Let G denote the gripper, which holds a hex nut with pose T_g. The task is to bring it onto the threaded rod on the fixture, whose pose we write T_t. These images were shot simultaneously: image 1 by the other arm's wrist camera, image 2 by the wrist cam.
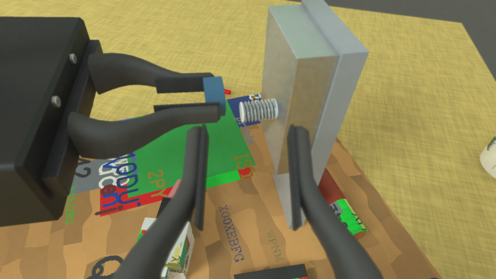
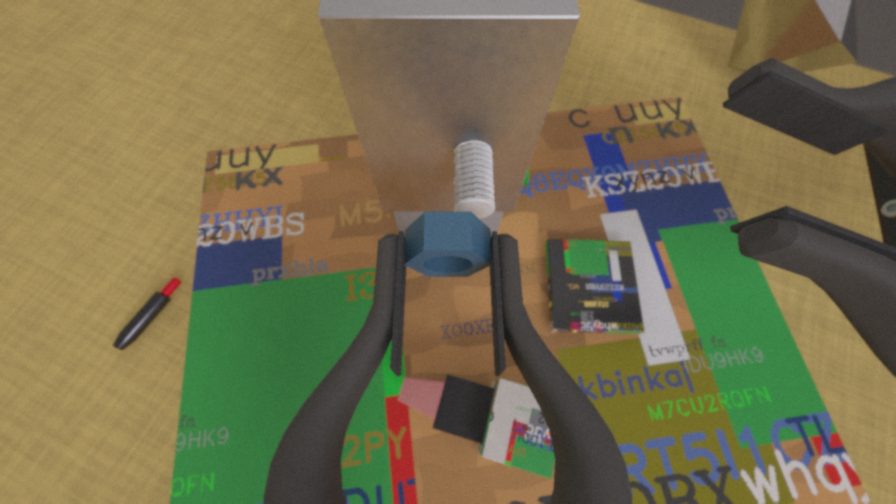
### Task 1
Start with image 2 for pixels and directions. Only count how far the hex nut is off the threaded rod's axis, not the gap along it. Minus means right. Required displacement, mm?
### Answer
-7.3 mm
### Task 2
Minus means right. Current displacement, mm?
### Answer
7.3 mm
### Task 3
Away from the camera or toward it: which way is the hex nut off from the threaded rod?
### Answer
toward
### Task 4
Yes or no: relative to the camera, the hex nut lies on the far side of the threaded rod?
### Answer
No
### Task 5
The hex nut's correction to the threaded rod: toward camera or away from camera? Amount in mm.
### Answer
Away from camera, 6.7 mm.
